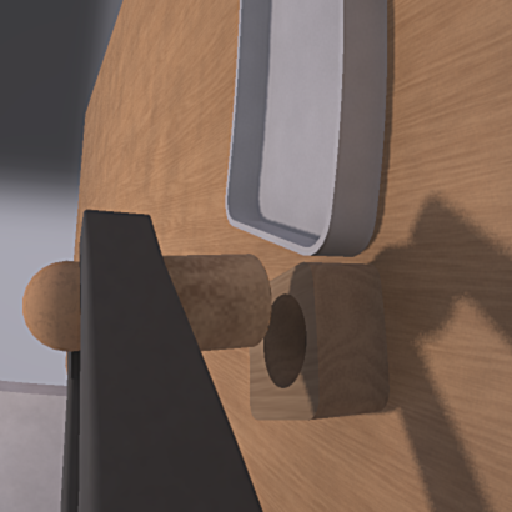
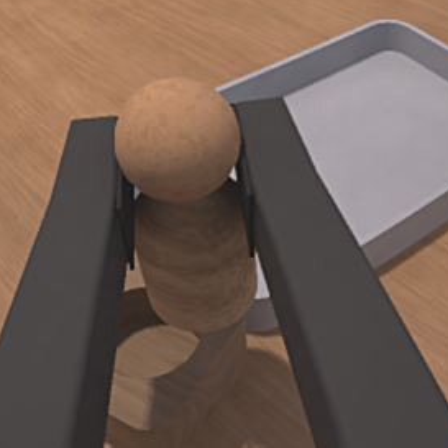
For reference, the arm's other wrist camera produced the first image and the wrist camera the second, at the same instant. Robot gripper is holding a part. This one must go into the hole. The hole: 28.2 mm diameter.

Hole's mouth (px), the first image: (283, 341)
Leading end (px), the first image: (250, 300)
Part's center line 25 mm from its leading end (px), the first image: (161, 304)
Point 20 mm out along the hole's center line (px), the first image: (220, 341)
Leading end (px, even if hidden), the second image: (202, 286)
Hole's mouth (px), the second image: (143, 330)
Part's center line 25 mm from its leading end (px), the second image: (191, 221)
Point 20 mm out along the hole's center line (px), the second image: (132, 282)
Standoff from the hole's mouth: 15.7 mm
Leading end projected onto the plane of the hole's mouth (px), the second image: (207, 324)
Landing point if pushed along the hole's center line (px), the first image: (301, 301)

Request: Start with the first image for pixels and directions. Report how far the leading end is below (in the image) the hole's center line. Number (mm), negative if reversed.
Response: -11.4

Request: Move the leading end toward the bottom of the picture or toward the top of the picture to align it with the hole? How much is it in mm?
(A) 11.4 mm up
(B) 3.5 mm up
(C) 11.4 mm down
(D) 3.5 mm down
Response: C

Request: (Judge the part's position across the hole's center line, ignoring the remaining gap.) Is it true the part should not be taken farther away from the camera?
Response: No

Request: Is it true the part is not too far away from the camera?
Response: Yes

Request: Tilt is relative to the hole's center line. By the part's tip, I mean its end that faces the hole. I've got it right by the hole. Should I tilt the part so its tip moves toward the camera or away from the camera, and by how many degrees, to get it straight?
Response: Tip toward the camera, 2°

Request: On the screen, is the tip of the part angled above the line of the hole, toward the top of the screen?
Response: Yes

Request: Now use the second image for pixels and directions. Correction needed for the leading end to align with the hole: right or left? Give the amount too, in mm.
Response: 15.6 mm left

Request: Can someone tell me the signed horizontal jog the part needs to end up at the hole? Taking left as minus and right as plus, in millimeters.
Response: -15.6 mm

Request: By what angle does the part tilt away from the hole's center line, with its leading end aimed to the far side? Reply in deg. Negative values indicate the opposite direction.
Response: 5

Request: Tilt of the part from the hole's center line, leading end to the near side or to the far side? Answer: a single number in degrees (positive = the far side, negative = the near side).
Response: 5
